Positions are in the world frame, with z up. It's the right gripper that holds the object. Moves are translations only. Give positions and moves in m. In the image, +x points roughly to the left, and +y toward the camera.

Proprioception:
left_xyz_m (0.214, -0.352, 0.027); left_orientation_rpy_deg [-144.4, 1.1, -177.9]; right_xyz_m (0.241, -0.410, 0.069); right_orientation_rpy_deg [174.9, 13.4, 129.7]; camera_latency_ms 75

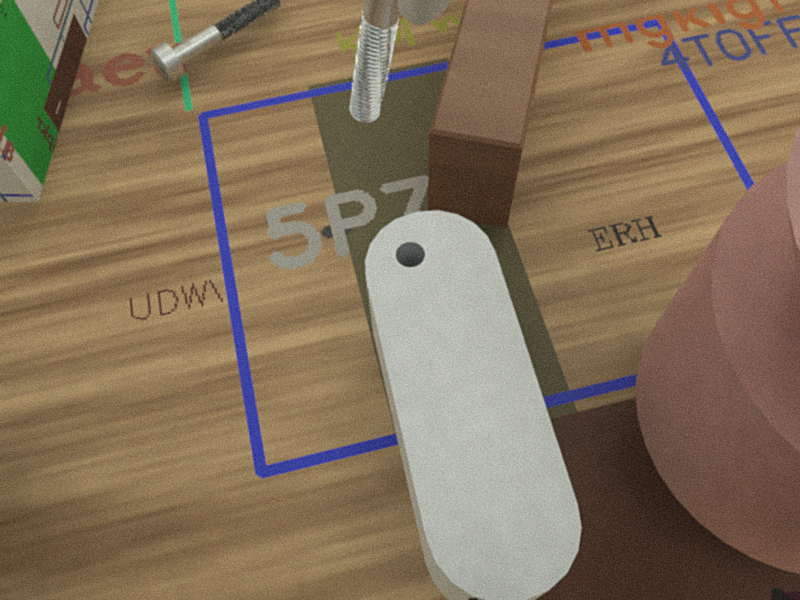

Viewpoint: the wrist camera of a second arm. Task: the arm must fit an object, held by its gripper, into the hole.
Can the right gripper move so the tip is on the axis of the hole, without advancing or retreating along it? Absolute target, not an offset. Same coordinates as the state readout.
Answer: (0.236, -0.405, 0.069)
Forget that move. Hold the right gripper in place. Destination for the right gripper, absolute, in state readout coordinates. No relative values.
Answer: (0.241, -0.410, 0.069)
